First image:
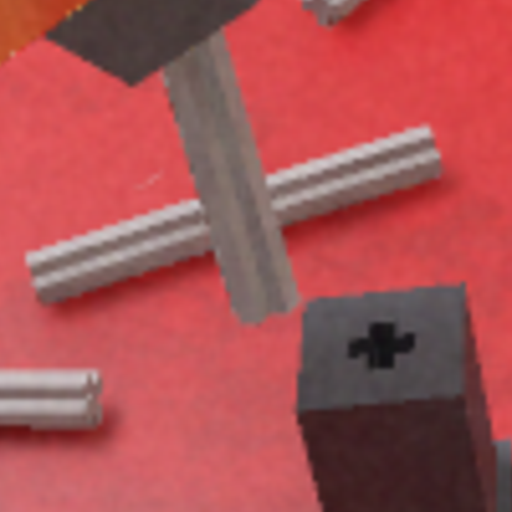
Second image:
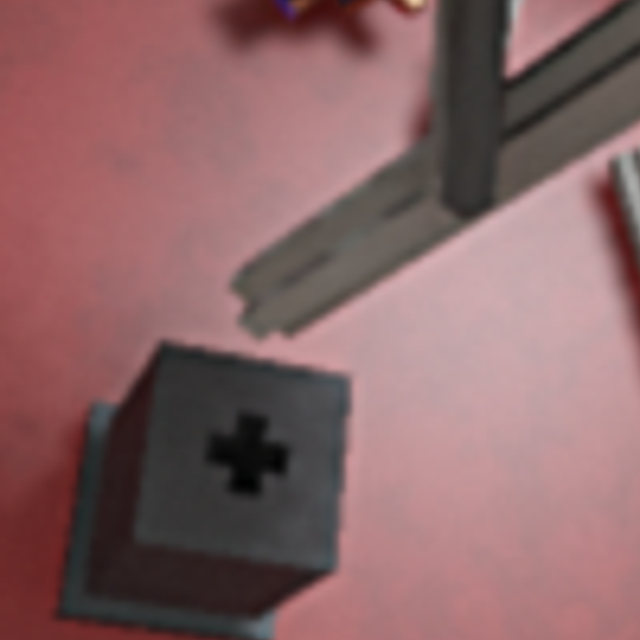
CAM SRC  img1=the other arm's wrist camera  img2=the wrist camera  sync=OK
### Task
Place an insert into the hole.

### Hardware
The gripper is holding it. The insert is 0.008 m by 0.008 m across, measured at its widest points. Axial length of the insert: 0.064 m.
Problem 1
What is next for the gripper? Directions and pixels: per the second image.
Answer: Swing the insert's back end 18 degrees left and 5 degrees toward the bottom of the picture, pivoting on its leading end. Twist it 24 degrees counterclockwise, as seen from its back end. Shift the insert 1.4 mm right and 12.0 mm toward the bottom of the picture. Then push it straight in.

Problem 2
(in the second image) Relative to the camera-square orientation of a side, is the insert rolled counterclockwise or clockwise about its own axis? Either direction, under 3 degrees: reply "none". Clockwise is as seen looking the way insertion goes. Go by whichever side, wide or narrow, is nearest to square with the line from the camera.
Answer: counterclockwise

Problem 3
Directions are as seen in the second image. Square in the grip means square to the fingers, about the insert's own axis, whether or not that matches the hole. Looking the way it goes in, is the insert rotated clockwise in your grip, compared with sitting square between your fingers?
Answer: Yes

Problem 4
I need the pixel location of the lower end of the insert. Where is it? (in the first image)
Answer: [267, 309]

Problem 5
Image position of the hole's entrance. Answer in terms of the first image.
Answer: [381, 345]

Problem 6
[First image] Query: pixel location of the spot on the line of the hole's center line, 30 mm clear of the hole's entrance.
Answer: [337, 148]

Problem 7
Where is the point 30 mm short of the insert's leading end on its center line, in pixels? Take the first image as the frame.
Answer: [197, 71]

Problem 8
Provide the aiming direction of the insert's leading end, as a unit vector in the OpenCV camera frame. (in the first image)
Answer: [0.20, 0.85, 0.48]

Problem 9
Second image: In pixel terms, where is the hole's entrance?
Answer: [248, 454]

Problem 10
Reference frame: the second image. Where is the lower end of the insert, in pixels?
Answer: [263, 303]

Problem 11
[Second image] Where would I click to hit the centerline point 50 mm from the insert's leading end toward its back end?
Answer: [632, 60]

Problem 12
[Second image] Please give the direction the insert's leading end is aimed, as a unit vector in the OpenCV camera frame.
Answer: [-0.58, 0.41, 0.70]

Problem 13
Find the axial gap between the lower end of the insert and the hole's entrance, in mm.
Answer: 9.6 mm

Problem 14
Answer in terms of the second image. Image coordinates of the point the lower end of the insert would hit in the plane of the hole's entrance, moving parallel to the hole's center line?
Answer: [238, 335]

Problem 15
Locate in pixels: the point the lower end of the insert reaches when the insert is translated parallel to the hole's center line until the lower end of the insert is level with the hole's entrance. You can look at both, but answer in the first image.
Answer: [283, 369]
